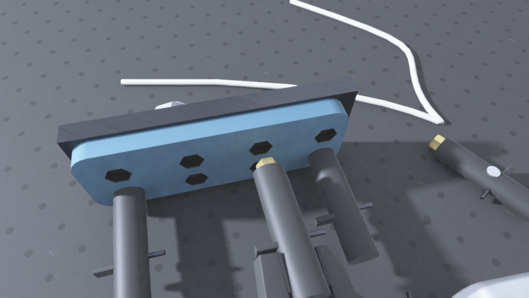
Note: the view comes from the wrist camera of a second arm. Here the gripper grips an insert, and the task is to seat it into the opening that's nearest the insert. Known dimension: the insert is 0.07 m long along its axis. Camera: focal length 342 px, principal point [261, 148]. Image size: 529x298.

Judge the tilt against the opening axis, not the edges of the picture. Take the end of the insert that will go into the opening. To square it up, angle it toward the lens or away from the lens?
Toward the lens
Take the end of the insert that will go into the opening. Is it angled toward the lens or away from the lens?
Away from the lens
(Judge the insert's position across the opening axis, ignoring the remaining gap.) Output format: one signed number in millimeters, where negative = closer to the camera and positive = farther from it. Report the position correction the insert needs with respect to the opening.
1.5
